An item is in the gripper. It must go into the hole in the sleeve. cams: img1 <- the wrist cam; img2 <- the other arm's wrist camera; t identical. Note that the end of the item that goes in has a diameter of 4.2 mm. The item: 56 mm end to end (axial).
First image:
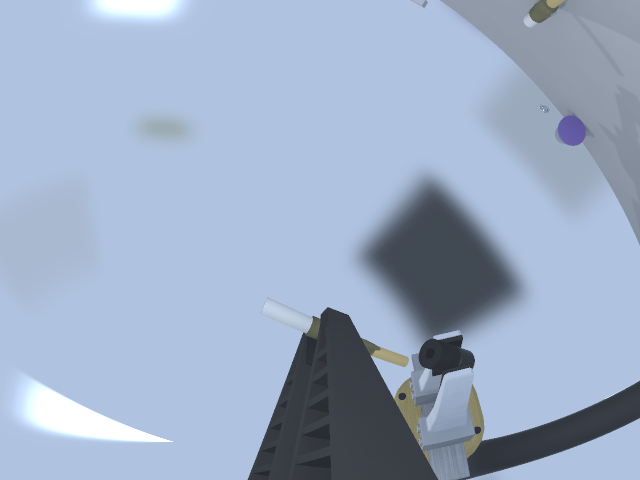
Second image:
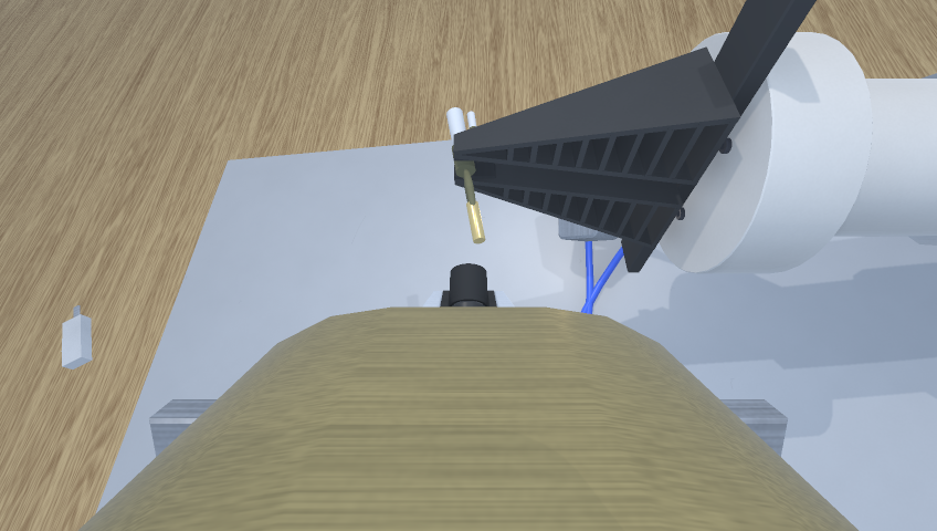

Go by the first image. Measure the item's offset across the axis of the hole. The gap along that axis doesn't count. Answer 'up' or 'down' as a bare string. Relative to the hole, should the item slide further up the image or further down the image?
up
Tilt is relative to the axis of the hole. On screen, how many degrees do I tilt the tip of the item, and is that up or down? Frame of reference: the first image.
3°, up
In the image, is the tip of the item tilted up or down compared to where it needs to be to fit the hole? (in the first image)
down
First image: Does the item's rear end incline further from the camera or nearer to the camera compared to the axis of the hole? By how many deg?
Further, 11 degrees
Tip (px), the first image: [405, 362]
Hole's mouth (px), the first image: [429, 353]
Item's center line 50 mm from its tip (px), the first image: [279, 312]
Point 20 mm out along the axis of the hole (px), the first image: [391, 341]
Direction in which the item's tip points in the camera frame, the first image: [0.90, 0.42, 0.10]
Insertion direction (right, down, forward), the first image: [0.86, 0.41, 0.30]
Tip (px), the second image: [479, 240]
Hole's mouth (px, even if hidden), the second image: [468, 273]
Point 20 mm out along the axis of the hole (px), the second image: [468, 224]
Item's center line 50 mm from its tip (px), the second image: [456, 125]
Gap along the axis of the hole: 0.96 cm
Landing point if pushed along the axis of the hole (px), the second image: [479, 265]
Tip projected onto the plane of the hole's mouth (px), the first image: [423, 366]
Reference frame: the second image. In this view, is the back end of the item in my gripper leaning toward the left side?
Yes
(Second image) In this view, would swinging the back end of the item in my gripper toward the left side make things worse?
Yes
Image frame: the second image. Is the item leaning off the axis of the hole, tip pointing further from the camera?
Yes
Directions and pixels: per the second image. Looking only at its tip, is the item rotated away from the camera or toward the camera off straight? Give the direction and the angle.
Away from the camera, 7°
